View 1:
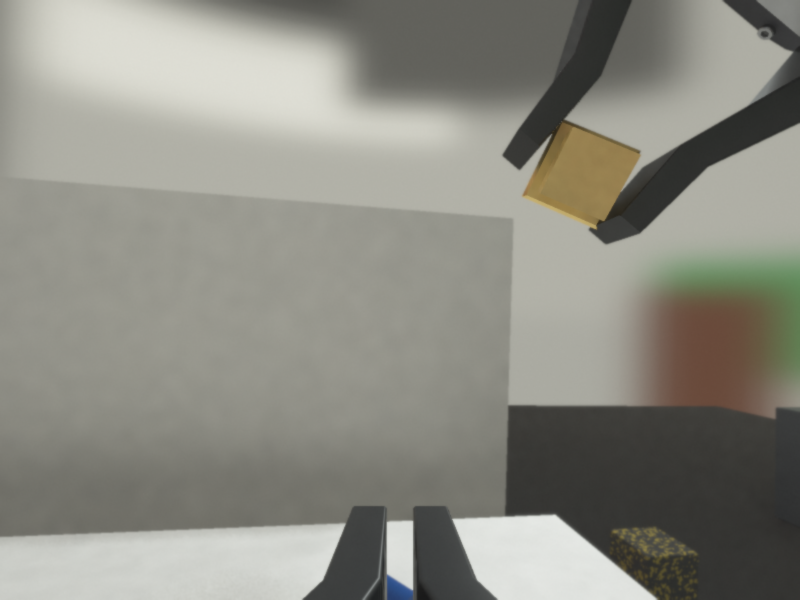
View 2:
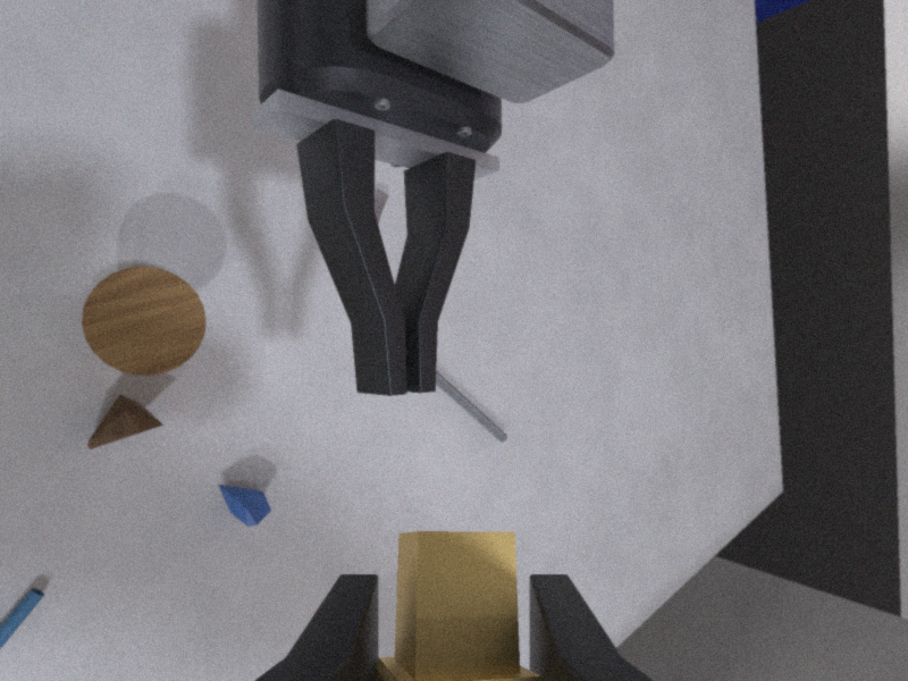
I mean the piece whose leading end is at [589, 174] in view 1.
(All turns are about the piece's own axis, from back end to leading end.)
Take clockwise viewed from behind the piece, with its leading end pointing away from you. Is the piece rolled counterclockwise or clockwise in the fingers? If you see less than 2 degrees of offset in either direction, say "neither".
Clockwise

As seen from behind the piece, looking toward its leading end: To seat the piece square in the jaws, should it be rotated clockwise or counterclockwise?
Counterclockwise

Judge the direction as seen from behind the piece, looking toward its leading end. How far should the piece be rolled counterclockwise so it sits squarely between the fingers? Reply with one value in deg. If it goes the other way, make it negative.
16

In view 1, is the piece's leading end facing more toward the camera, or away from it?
Toward

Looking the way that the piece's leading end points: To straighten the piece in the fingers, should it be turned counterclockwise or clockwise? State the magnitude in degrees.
Counterclockwise, 16 degrees
